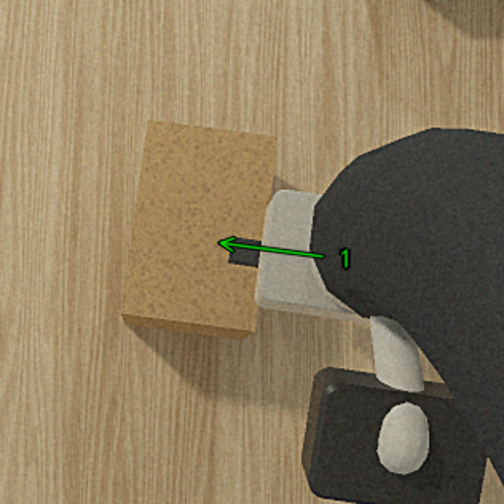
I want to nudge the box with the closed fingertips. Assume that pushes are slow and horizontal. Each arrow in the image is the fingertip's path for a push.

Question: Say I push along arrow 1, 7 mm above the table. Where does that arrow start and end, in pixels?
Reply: From (322, 256) to (220, 242)

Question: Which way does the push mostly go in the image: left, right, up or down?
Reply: left

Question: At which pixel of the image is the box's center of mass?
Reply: (197, 234)

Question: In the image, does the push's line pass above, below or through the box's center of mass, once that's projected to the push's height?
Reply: Through it

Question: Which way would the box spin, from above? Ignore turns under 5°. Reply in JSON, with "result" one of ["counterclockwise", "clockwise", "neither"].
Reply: {"result": "neither"}
